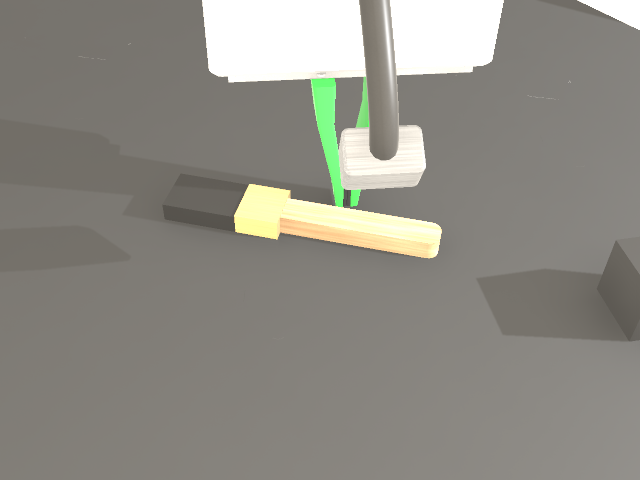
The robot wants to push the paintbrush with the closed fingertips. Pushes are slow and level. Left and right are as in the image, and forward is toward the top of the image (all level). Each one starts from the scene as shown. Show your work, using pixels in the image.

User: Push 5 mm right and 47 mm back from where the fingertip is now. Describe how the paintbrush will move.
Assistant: Center of mass: [287, 215]
Path: [344, 195] to [354, 248]
Looking along the push, its line passes 36 mm left of the center of mass.
Pushing on the left turns it clockwise.
Answer: It slides, and turns clockwise by about 25° (seen from above).

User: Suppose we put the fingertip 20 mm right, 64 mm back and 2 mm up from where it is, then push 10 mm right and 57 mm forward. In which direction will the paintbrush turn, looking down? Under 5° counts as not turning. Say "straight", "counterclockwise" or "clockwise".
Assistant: Center of mass: [287, 215]
Path: [383, 268] to [395, 201]
Looking along the push, its line passes 62 mm right of the center of mass.
Pushing on the right turns it counterclockwise.
Answer: counterclockwise

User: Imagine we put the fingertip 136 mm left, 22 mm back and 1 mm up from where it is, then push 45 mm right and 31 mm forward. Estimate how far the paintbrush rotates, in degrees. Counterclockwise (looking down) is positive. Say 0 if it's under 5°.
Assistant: Center of mass: [287, 215]
Path: [116, 214] to [198, 181]
Looking along the push, its line passes 55 mm left of the center of mass.
Pushing on the left turns it clockwise.
Answer: -11
